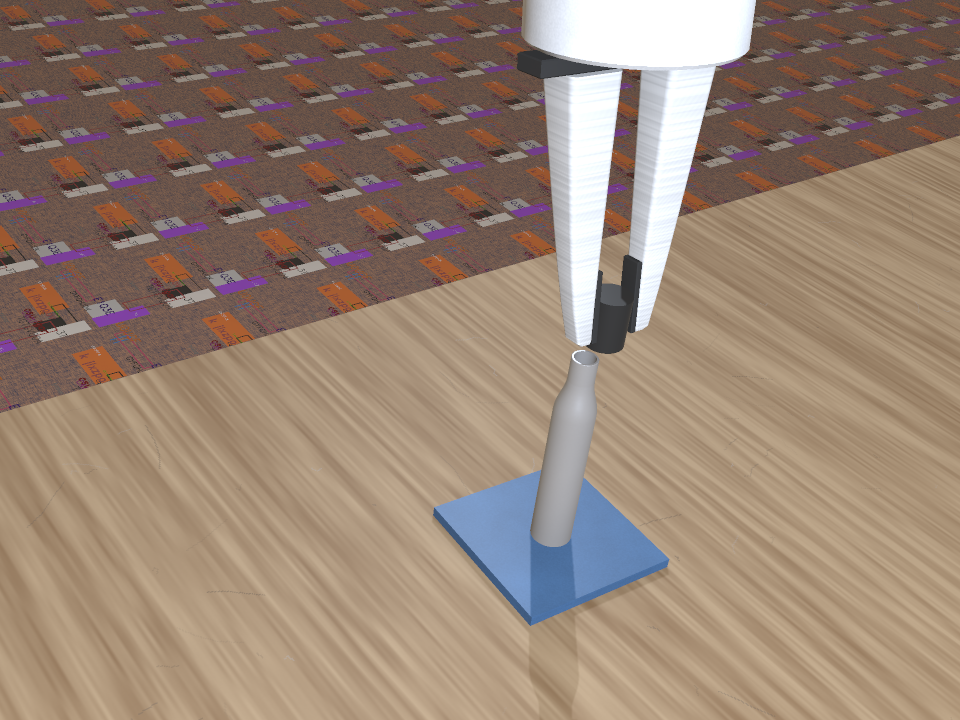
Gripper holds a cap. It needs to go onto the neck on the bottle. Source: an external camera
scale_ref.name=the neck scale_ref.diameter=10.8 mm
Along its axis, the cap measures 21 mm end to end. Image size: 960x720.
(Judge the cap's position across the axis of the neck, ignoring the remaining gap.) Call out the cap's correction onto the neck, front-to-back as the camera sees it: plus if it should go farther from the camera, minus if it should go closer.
-5.6 mm
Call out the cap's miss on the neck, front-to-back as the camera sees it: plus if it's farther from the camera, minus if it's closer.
+5.6 mm
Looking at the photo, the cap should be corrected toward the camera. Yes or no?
Yes
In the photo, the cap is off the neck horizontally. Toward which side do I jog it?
The left side
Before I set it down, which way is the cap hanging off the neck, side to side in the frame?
Right
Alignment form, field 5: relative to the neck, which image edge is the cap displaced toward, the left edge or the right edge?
Right edge
